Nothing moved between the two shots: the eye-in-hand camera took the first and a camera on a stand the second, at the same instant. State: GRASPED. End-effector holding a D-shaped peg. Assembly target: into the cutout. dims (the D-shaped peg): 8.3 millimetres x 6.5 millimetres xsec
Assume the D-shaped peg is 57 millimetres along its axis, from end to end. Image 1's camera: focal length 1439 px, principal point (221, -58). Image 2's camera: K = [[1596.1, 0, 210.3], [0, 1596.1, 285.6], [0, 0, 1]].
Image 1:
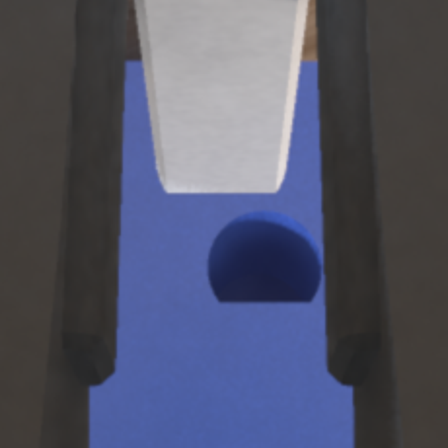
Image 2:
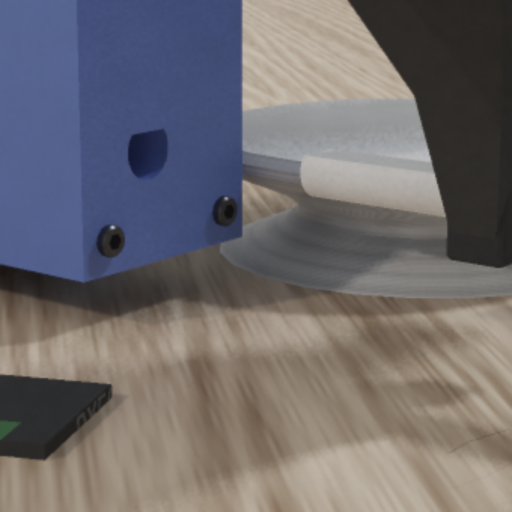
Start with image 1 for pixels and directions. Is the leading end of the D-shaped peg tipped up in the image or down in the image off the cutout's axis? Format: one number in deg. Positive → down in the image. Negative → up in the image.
0
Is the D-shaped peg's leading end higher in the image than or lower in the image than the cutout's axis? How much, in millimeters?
Lower, 0.1 mm
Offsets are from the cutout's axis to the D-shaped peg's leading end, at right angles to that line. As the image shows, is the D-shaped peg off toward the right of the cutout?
No
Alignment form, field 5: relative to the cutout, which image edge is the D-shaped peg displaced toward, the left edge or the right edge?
Left edge
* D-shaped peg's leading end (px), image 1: (221, 156)
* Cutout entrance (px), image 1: (264, 267)
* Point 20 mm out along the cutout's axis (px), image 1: (272, 198)
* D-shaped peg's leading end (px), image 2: (317, 168)
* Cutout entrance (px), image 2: (148, 150)
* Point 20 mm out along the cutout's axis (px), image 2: (248, 164)
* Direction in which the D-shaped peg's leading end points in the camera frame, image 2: [-0.77, -0.16, 0.62]
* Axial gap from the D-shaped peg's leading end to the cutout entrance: 29.9 mm
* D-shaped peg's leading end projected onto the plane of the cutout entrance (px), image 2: (163, 146)
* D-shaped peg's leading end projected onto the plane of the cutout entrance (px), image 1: (221, 268)
